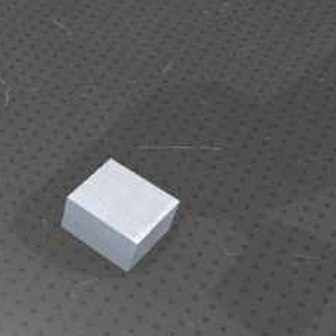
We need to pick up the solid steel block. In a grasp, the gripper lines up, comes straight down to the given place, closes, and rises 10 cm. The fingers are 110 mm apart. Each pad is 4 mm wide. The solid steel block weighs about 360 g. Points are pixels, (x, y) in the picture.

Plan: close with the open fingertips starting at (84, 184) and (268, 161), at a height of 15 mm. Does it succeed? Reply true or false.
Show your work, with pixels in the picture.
Way in: clear.
The fingers overlap it by 11 mm from their tips.
They only catch its edge, so the first finger pushes it aside.
Answer: false
